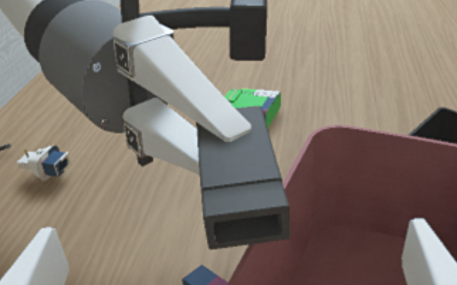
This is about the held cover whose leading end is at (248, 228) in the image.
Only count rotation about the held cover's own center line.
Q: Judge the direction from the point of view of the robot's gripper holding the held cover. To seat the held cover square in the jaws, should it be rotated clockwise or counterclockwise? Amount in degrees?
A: 6° counterclockwise

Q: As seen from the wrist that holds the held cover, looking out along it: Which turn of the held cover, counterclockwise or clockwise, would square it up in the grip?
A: Counterclockwise

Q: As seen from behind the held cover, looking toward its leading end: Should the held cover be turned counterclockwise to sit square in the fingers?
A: Yes
